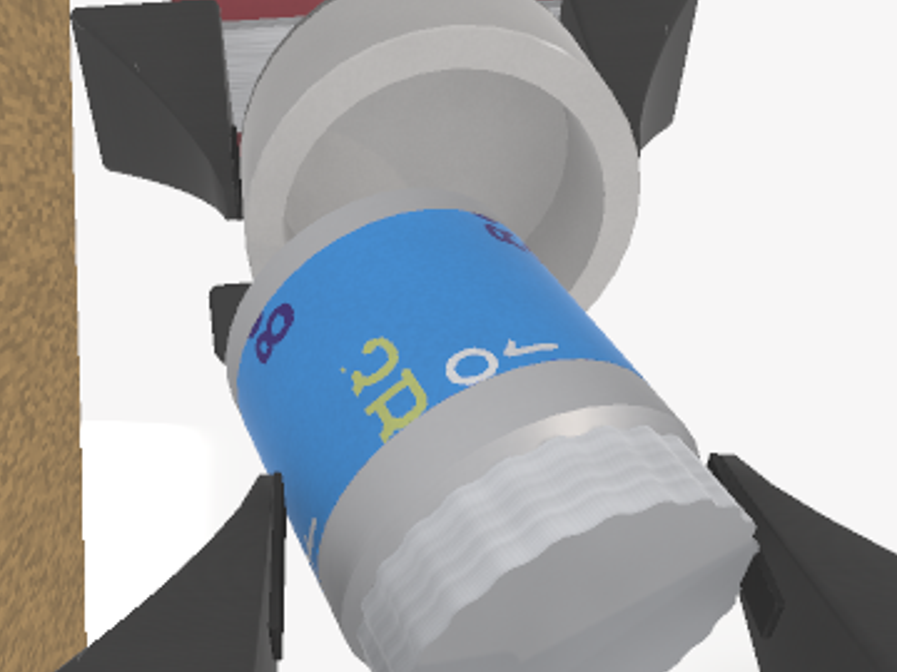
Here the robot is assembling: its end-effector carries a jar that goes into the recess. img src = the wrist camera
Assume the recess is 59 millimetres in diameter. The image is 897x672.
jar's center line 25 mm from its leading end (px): (442, 429)
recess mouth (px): (444, 232)
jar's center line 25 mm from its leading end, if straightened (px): (398, 429)
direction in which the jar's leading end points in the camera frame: [-0.38, -0.69, 0.61]
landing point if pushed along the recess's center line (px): (356, 238)

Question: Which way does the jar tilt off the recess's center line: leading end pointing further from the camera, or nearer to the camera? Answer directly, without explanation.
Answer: nearer

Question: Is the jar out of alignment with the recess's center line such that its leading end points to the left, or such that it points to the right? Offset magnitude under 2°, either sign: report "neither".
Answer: left

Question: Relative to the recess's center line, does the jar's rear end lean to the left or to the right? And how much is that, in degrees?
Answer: right, 14°

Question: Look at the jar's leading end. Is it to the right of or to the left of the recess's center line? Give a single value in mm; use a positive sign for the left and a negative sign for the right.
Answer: 16
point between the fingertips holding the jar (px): (495, 478)
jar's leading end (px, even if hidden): (376, 327)
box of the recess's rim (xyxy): [282, 69, 604, 361]
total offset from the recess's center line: 16 mm
